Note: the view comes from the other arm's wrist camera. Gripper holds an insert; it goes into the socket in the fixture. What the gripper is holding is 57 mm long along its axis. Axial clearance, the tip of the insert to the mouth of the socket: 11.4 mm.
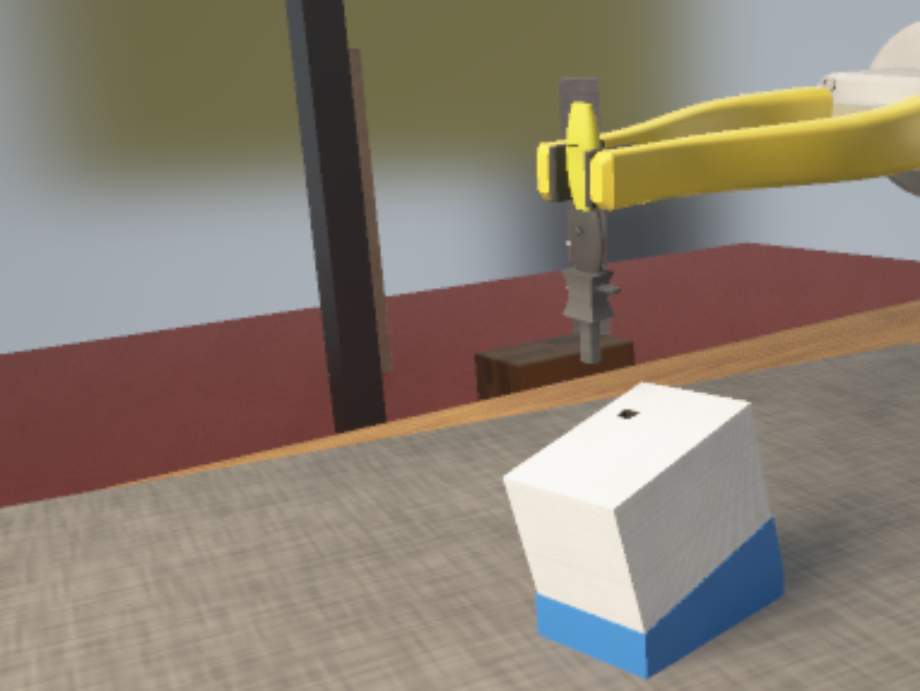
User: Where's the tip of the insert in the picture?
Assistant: (590, 361)

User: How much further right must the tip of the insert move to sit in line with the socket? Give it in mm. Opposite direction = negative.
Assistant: 5.4

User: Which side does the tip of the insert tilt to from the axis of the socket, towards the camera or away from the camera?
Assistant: towards

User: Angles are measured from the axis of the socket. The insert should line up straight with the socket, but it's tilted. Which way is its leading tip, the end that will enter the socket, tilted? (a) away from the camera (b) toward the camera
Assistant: b

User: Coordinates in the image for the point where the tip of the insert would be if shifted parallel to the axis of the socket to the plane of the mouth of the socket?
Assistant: (601, 405)

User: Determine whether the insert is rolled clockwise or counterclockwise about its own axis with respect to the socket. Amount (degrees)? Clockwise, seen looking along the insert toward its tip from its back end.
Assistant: Can't tell exactly from this view: somewhere between 26 degrees clockwise and 33 degrees counterclockwise. I'd look again from closer, or from another side.

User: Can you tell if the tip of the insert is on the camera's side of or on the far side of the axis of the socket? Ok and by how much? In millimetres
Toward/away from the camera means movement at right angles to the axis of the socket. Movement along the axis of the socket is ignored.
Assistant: far side, 7.9 mm

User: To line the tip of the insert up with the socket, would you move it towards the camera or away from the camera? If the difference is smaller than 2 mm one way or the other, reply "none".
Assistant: towards

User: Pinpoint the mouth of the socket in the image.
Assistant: (627, 414)

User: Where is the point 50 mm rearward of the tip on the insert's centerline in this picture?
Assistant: (583, 137)

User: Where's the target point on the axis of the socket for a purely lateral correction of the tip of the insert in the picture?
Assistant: (617, 368)

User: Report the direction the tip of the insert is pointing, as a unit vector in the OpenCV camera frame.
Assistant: [-0.01, 0.94, 0.34]
